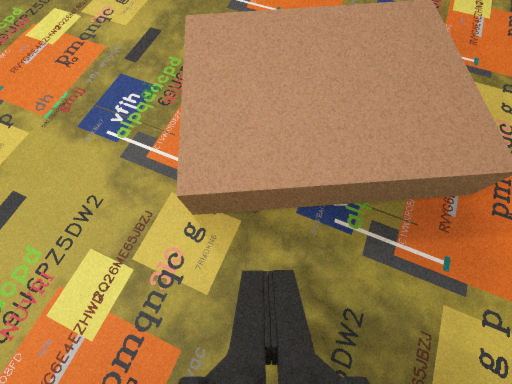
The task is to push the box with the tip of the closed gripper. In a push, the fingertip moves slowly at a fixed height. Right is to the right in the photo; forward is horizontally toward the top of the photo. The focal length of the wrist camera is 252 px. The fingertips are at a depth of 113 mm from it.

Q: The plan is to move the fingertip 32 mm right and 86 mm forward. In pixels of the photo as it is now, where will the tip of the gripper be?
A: [321, 120]

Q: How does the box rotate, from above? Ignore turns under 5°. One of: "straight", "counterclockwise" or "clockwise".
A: straight

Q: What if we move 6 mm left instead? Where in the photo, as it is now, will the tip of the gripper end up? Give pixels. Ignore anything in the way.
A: [254, 278]

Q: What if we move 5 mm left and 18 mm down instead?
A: [256, 280]

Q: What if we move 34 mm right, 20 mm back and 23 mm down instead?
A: [335, 324]

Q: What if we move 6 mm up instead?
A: [268, 278]
